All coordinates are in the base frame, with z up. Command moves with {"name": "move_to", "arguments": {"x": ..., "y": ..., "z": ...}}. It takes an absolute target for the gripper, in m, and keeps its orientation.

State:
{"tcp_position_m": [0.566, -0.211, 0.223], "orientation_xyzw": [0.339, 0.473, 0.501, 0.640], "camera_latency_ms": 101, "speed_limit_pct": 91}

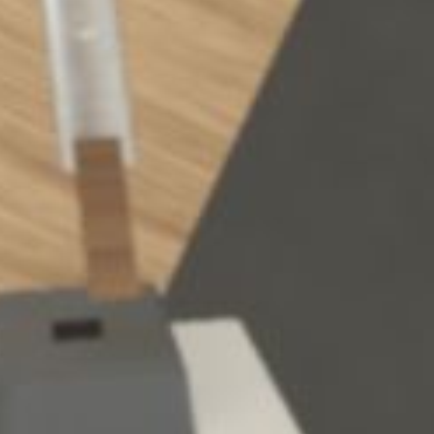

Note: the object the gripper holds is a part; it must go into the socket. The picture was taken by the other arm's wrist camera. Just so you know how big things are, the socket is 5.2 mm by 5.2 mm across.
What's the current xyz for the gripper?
[0.566, -0.211, 0.223]
